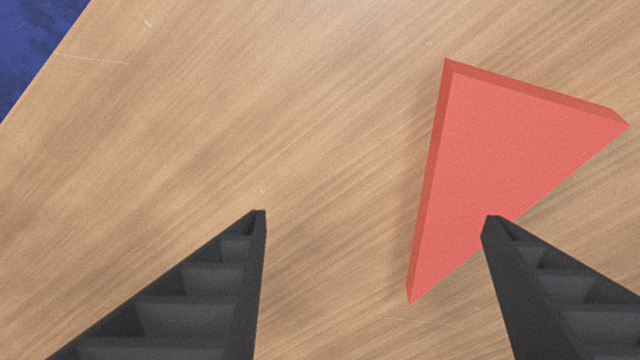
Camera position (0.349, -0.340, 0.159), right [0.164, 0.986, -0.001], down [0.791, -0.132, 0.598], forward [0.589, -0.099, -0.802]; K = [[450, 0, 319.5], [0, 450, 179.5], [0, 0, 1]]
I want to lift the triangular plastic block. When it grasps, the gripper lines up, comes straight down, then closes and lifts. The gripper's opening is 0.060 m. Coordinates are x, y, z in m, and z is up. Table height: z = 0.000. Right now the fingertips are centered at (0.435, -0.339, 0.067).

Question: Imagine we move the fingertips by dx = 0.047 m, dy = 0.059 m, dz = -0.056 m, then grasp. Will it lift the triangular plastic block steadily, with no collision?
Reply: No.

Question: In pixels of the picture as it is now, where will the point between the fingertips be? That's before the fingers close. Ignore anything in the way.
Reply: (510, 198)

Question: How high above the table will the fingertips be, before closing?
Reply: 0.011 m
